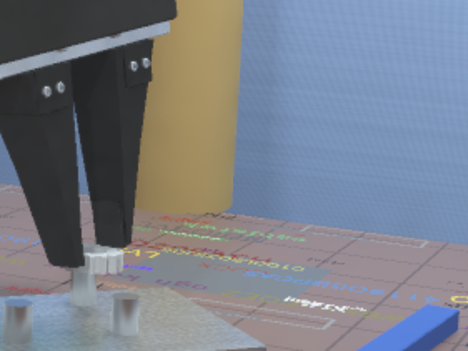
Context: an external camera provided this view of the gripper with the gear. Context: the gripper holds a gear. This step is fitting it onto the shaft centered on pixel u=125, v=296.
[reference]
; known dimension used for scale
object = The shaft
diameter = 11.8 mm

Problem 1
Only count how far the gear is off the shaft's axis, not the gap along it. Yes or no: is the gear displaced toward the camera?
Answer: Yes
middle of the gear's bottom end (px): x=90, y=267
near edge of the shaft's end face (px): x=125, y=299
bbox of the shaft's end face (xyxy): [111, 292, 139, 299]
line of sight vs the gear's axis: 78.0°
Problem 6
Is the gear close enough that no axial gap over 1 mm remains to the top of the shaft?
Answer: no
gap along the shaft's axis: 14.7 mm
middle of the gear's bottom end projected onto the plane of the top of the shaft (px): x=88, y=301
